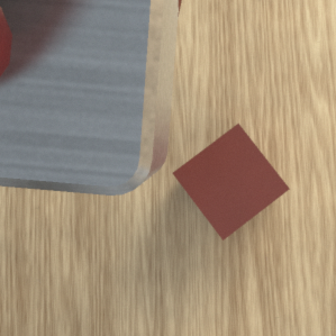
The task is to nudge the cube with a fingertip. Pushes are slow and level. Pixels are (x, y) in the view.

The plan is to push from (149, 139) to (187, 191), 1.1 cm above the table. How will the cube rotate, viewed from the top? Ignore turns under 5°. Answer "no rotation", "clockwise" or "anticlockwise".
anticlockwise
